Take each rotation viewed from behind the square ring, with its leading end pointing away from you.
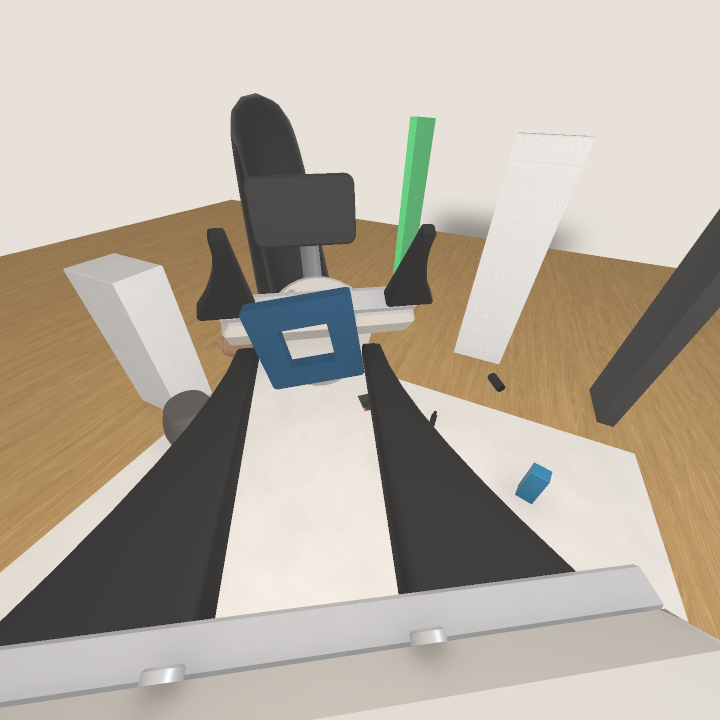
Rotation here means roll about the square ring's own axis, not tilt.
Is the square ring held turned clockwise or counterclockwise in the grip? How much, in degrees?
counterclockwise, 10 degrees
